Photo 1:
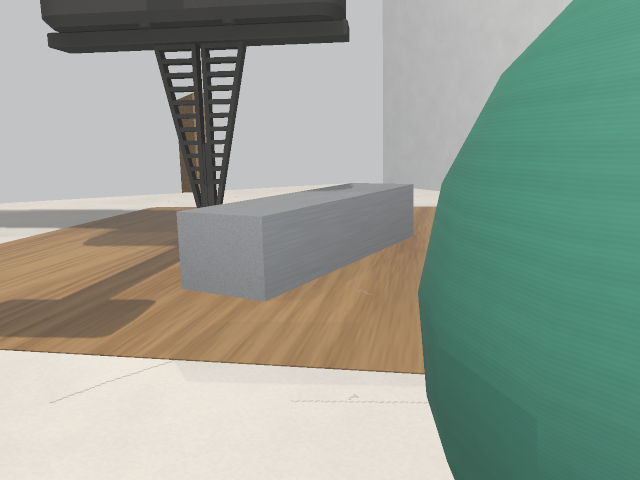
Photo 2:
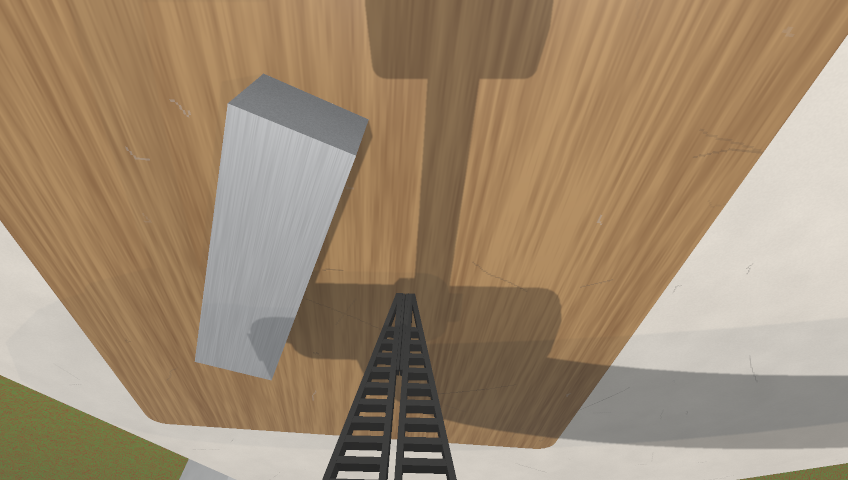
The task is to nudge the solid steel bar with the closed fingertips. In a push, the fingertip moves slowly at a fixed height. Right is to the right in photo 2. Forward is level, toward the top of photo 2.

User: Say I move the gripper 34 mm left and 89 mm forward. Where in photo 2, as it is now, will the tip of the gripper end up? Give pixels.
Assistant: [267, 63]

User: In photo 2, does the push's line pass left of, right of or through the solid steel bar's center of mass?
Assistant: Right of it

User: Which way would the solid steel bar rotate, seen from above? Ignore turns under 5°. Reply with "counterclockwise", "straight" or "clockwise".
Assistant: counterclockwise

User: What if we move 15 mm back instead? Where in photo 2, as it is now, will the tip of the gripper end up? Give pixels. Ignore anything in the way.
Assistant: [406, 319]

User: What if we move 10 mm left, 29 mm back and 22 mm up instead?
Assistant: [381, 382]

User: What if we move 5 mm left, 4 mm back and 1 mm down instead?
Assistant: [395, 300]
